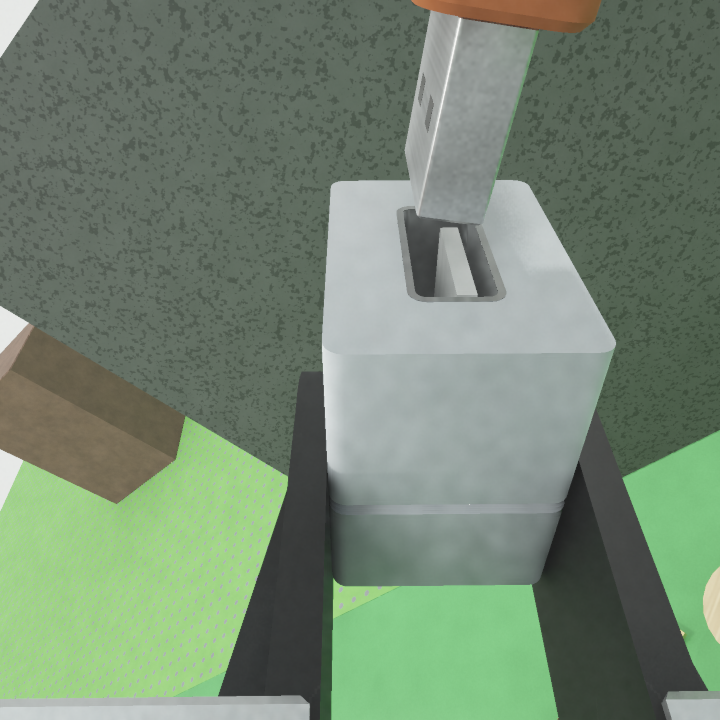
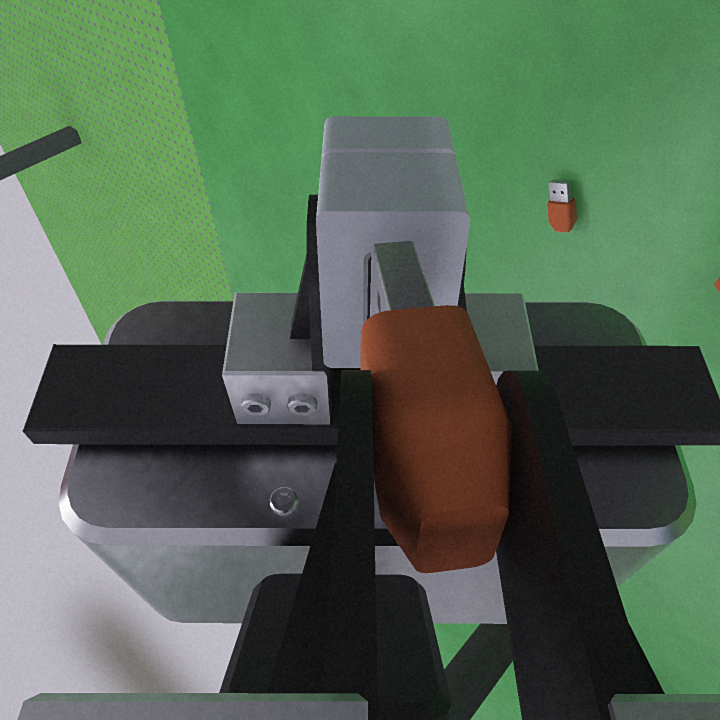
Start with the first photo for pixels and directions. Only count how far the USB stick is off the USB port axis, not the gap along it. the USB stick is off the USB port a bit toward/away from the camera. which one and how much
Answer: away, 4.2 mm

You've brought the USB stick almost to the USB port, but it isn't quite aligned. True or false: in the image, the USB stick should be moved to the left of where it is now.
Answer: False

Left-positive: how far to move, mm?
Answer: -0.8 mm

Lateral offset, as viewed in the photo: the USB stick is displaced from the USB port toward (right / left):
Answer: Left

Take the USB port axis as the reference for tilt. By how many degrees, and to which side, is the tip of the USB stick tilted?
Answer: 8° to the left
